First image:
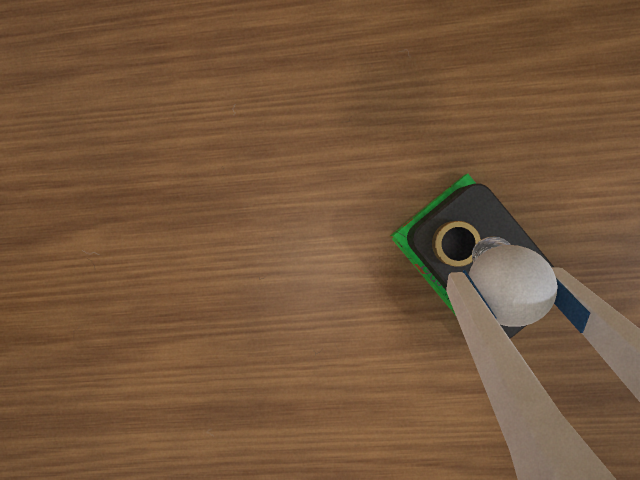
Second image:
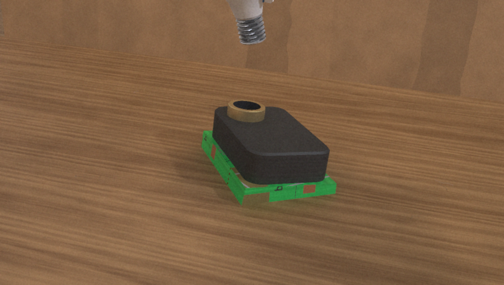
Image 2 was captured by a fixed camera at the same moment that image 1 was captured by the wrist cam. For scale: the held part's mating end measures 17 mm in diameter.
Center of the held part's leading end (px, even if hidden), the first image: (492, 254)
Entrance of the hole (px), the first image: (458, 243)
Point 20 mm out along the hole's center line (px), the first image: (472, 245)
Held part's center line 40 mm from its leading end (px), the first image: (513, 291)
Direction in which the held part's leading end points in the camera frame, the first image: [0.23, -0.26, 0.94]
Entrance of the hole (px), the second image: (246, 105)
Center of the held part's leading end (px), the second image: (253, 40)
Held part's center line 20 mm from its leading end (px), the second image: (247, 9)
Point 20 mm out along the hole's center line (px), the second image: (250, 75)
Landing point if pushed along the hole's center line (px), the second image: (244, 106)
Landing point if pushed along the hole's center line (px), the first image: (457, 249)
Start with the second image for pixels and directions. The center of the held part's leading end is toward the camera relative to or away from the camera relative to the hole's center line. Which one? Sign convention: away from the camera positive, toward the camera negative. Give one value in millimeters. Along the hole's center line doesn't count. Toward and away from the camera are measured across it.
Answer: -3
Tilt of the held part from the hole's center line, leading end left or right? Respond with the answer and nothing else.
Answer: Right
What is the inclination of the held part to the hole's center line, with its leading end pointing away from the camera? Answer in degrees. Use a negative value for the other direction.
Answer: 9
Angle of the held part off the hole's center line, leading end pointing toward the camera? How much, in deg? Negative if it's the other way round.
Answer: -9
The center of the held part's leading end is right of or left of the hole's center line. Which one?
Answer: Left
